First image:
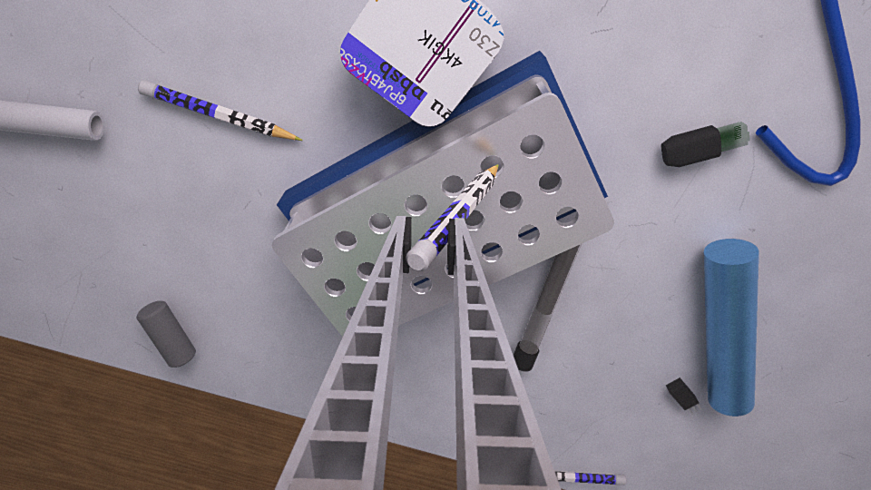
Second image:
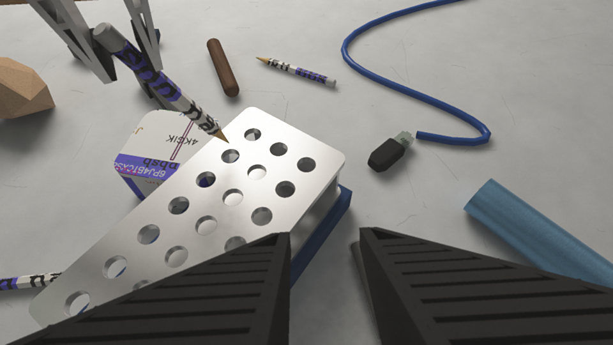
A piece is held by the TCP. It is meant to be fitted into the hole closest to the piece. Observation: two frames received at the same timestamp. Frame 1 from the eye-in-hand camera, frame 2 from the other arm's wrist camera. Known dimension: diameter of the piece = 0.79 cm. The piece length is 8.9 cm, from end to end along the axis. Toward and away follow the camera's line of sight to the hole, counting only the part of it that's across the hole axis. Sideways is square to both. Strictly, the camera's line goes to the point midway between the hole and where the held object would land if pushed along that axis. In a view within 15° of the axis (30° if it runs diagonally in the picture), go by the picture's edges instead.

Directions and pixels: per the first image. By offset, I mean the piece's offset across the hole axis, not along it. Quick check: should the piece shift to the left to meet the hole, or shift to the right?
It should shift to the left.
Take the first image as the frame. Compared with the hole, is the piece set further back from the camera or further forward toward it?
Further forward
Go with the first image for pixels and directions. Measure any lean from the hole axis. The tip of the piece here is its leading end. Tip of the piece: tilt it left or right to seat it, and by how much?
Left by 21°
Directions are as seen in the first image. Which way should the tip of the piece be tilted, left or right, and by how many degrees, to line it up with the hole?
Left, 21 degrees
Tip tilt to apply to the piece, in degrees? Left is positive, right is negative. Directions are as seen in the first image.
+21°
